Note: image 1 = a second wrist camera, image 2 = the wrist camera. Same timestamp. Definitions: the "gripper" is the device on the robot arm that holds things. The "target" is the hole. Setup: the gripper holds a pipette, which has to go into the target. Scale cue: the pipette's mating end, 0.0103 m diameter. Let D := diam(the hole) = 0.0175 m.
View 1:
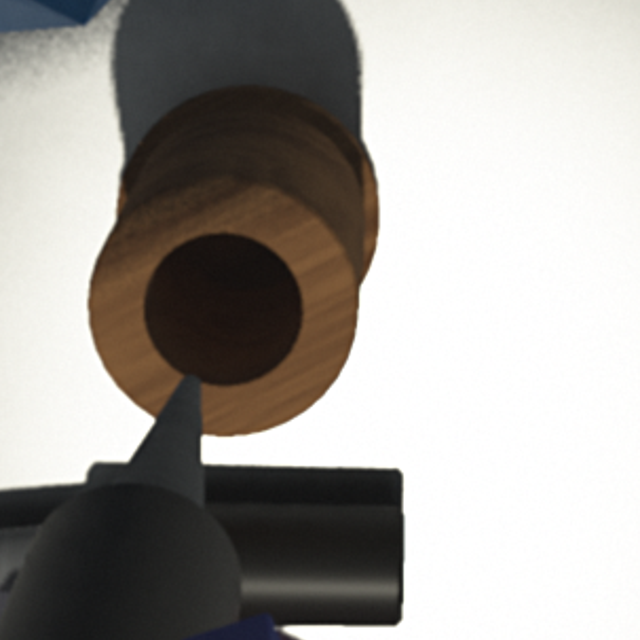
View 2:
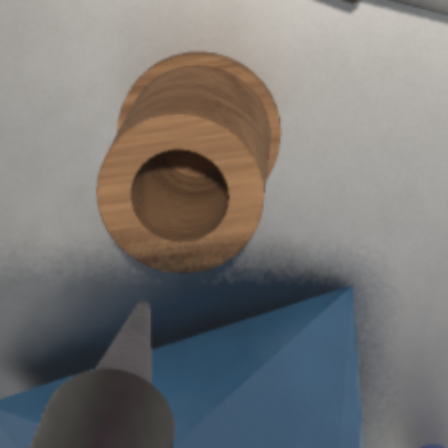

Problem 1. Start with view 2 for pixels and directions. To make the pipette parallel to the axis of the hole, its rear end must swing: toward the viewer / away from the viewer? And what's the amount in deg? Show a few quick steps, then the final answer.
If it were straight, the pipette would be seen about 24° from end-on
It's seen about 22° from end-on
Its rear end leans 24 - 22 = 2° toward the viewer, so its tip points away from the viewer
Answer: 2° away
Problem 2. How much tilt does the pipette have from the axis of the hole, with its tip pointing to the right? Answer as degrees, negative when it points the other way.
-1
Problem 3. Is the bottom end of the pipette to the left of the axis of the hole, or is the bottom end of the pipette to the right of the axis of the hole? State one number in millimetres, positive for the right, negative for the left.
-0.3
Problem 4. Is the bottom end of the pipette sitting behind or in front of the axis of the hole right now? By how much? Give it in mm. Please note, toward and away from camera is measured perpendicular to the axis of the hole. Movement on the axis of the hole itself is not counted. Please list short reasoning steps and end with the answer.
View 2: tip at x=143, y=307, hole at x=180, y=196
View 1: tip at x=190, y=385, hole at x=223, y=310
Let g be the gap along the axis, d the offset away from view 2's camera, and s the offset to the right in view 2
s ≈ -0.3 mm
In view 2 it looks 17.5 mm out along the axis: 0.33 g + 0.94 d = 17.5
In view 1 it looks 7.4 mm out along the axis: 0.29 g - 0.91 d + 0.28 s = 7.4
Solving: g = 40.1 mm, d = 4.5 mm
Answer: 4.5 mm behind
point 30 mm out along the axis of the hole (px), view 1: x=198, y=398
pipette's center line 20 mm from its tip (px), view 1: x=164, y=473
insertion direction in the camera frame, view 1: [-0.03, -0.23, 0.97]
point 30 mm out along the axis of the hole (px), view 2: x=161, y=256
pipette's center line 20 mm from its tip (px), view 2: x=127, y=361
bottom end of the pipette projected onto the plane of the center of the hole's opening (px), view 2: x=171, y=218
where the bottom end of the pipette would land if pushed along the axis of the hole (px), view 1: x=224, y=269
